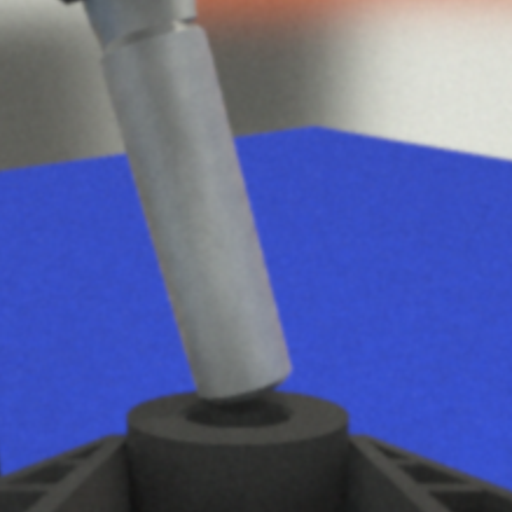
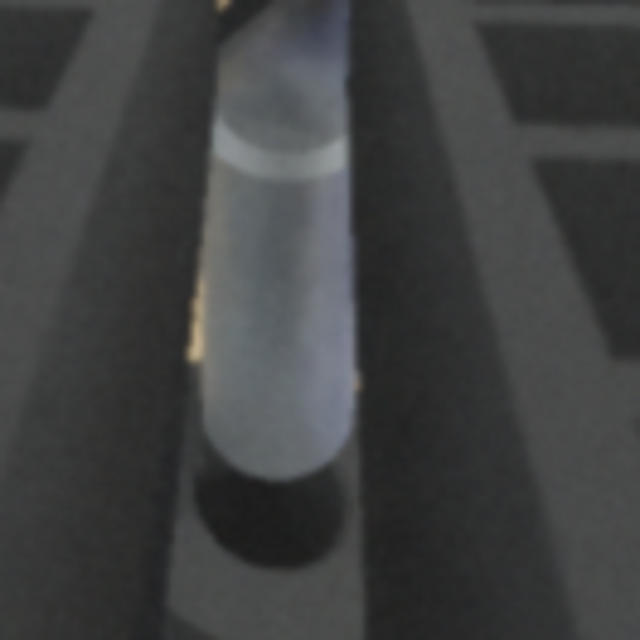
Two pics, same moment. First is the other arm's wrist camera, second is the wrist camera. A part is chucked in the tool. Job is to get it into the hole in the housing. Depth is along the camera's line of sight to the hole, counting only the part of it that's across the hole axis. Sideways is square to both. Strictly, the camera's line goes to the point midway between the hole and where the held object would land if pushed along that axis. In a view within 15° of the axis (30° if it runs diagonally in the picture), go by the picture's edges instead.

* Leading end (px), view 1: x=246, y=390
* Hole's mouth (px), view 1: x=237, y=413
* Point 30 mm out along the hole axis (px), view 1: x=237, y=147
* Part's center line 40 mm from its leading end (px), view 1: x=154, y=54
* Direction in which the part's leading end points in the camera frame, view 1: [0.26, 0.91, 0.32]
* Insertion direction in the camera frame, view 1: [0.00, 0.95, 0.32]
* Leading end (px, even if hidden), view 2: x=277, y=417
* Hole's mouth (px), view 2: x=271, y=493
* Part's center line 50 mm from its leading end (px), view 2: x=291, y=16
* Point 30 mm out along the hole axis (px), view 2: x=388, y=275
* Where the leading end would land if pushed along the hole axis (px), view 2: x=272, y=426
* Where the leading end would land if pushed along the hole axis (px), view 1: x=246, y=401
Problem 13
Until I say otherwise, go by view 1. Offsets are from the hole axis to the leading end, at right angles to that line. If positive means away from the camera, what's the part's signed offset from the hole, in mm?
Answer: +6.1 mm
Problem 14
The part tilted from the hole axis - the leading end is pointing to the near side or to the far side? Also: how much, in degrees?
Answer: Far side, 0.8°
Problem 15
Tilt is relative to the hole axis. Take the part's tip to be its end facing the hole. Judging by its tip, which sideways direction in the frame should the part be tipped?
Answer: Left
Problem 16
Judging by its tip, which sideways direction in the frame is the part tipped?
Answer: Right
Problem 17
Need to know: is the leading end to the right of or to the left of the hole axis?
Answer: Right
